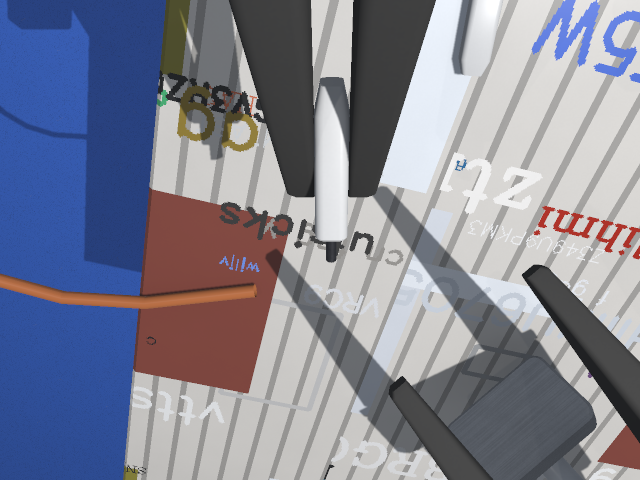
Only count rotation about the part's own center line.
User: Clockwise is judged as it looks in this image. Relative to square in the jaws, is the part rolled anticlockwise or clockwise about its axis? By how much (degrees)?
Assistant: 0°
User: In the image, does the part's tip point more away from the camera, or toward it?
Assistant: away
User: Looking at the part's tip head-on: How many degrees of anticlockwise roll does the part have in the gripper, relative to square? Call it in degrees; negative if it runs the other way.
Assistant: 0
